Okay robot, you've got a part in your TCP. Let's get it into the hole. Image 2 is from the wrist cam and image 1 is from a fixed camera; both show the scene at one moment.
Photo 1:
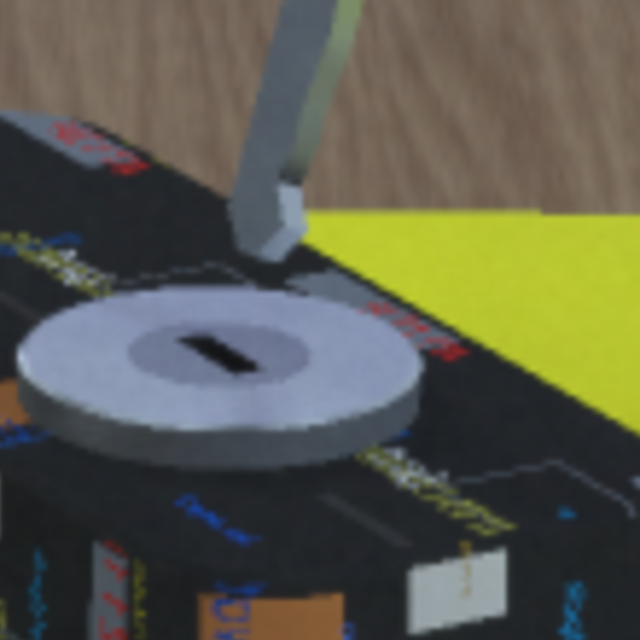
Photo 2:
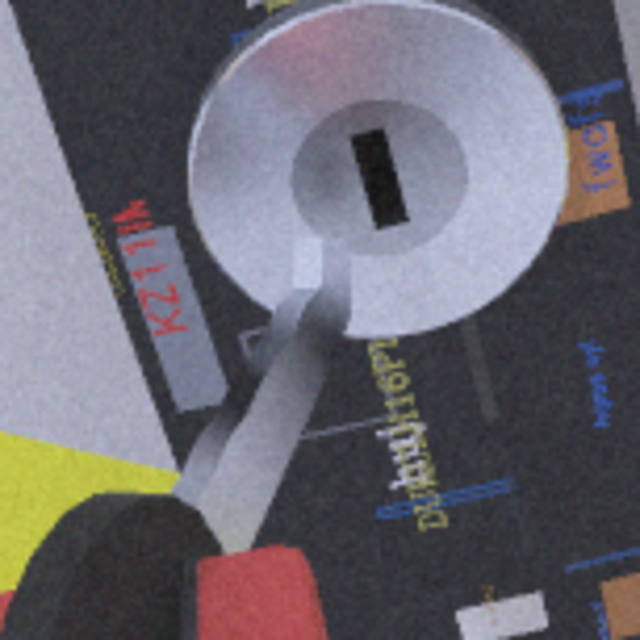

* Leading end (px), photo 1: (258, 256)
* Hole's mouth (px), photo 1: (220, 354)
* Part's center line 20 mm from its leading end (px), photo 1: (324, 7)
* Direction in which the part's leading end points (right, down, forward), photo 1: [-0.26, 0.96, 0.10]
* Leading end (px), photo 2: (334, 252)
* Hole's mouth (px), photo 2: (379, 179)
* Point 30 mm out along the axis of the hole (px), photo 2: (402, 389)
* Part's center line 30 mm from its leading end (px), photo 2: (200, 538)
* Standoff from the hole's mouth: 6.8 mm
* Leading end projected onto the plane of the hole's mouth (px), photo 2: (332, 211)
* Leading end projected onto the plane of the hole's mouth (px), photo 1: (256, 338)

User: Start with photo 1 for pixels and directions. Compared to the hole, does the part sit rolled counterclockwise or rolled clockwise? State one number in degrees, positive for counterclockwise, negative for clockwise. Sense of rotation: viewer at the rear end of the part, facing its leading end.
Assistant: 0.0

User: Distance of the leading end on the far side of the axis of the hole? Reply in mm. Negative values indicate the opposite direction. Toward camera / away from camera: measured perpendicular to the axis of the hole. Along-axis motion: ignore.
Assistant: 3.9

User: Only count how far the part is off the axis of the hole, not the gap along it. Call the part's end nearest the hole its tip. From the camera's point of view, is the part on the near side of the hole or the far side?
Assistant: The far side.

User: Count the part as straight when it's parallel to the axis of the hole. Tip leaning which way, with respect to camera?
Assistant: Toward the camera.

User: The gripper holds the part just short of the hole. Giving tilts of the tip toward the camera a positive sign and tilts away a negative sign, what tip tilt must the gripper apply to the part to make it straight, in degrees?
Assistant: -16.3°

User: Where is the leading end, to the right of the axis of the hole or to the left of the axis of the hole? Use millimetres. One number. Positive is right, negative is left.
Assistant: 2.8

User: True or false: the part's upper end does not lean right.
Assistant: false

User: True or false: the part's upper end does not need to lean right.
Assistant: true

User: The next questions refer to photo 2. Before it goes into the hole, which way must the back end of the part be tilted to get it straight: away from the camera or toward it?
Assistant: The back end must be tilted 10.1° toward the camera.

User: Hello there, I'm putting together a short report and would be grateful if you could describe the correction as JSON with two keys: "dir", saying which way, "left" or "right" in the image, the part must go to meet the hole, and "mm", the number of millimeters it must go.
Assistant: {"dir": "right", "mm": 4.0}

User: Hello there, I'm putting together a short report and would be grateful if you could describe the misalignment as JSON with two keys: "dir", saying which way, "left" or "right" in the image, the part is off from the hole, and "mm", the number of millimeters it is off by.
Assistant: {"dir": "left", "mm": 4.0}
